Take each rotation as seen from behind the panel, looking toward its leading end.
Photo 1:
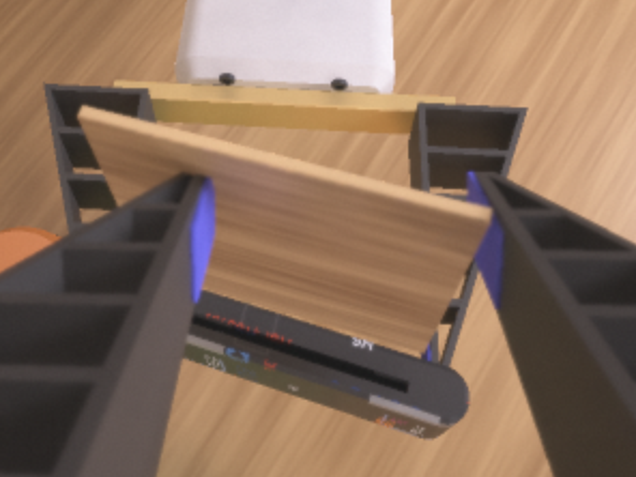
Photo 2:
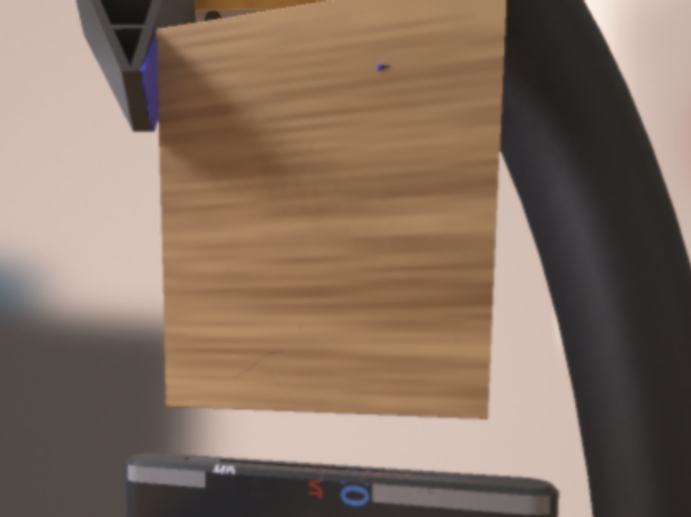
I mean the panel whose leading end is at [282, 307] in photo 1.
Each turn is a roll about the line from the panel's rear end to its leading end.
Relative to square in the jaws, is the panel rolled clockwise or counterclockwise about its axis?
clockwise
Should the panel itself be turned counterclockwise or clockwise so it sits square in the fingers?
counterclockwise
